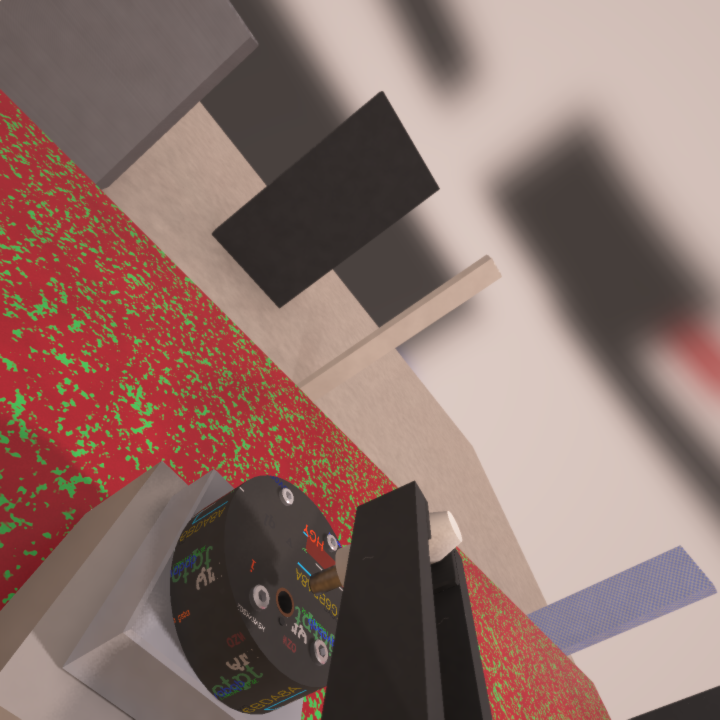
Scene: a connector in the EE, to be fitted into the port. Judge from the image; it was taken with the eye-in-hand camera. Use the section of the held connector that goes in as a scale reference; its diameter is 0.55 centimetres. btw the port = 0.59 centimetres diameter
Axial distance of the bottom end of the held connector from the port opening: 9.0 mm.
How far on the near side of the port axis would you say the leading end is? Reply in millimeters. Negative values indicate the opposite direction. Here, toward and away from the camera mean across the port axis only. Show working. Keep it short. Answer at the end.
Leading end at [312, 586], port at [285, 602]
Gap along the axis ≈ 9.0 mm
Pushed straight in, it lands at [287, 599]
Its miss has a component of 3.2 px to the far side
Scale that way ≈ 2.24 px/mm
Offset = 3.2 / 2.24 = 1.4 mm
=> -1.4

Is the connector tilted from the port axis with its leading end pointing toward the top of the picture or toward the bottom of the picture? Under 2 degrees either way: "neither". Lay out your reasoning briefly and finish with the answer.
Leading end at [312, 586]
30 mm back along its center line: [409, 545]
If it were straight, that would be at [403, 536]
The difference has a component of 10.0 px toward the bottom of the picture
At about 4.2 px/mm, that's 10.0 / 4.2 = 2.4 mm
Its rear end leans asin(2.4 / 30) = 5° that way, so its leading end points toward the top of the picture
=> Up

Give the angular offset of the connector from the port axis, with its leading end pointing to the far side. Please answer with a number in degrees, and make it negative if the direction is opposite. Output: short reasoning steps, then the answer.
Leading end at [312, 586]
30 mm back along its center line: [409, 545]
If it were straight, that would be at [403, 536]
The difference has a component of 2.2 px to the far side
At about 1.32 px/mm, that's 2.2 / 1.32 = 1.7 mm
Its rear end leans asin(1.7 / 30) = 3° that way, so its leading end points to the near side
=> -3
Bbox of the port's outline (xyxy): [277, 590, 292, 613]
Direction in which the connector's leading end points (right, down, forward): [-0.86, 0.46, 0.21]
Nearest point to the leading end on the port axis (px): [310, 588]
